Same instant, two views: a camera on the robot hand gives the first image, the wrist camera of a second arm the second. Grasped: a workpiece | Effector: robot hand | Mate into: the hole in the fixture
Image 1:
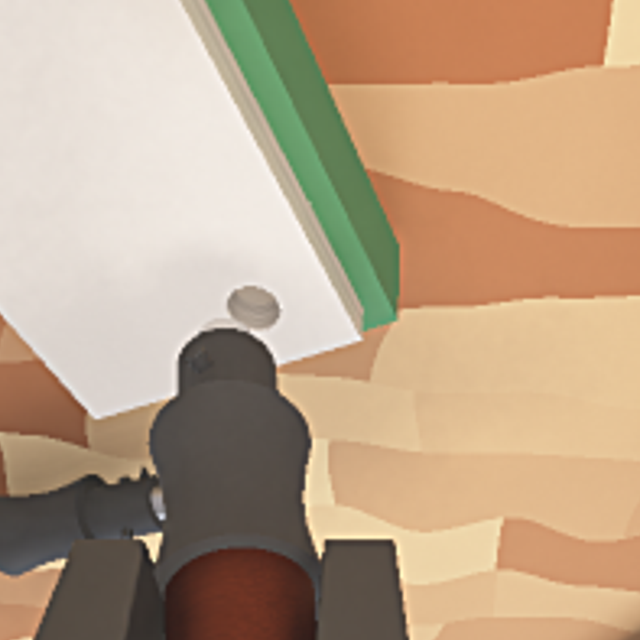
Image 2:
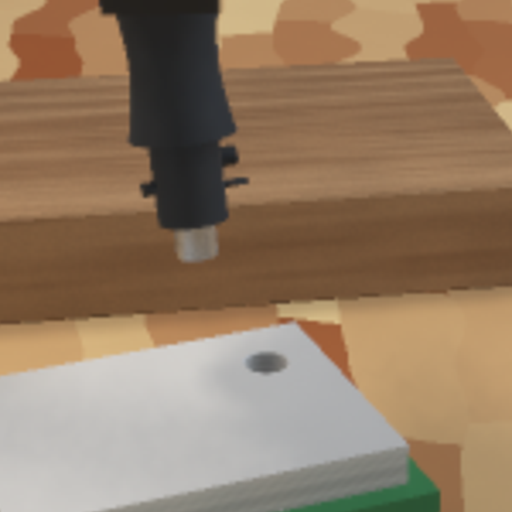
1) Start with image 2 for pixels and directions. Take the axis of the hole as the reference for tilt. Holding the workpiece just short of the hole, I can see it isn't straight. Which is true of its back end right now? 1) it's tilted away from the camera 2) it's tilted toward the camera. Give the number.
1
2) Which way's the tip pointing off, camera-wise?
Toward the camera.
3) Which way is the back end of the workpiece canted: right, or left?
It's canted left.
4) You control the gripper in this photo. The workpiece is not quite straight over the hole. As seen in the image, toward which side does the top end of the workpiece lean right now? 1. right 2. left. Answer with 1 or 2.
2
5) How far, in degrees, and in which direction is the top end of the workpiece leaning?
6° to the left
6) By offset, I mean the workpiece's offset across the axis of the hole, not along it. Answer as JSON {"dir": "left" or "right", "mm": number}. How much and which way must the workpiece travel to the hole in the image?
{"dir": "right", "mm": 9.6}
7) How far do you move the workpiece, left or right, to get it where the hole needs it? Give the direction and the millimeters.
9.6 mm right
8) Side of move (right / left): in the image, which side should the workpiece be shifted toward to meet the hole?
Right
